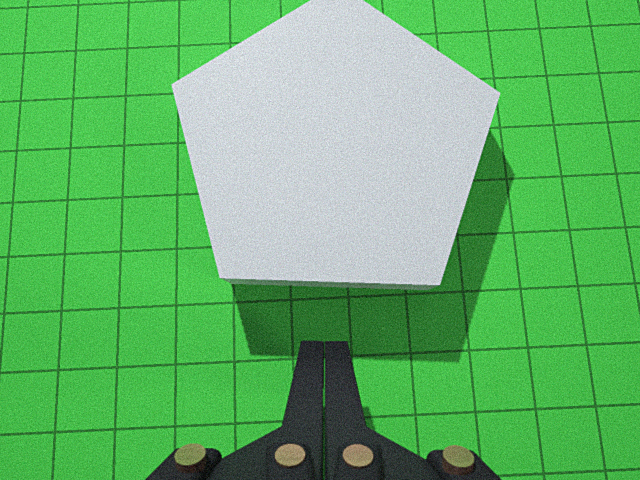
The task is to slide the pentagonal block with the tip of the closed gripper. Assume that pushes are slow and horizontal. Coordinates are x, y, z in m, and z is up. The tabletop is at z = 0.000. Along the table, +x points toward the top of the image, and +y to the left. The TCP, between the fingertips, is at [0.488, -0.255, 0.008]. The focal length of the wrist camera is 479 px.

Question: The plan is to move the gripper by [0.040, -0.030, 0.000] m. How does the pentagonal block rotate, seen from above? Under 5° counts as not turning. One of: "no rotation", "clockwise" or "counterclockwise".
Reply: counterclockwise

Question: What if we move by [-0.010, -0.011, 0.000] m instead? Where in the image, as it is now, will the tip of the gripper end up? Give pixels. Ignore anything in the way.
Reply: [372, 417]

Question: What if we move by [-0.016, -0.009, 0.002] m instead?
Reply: [365, 446]
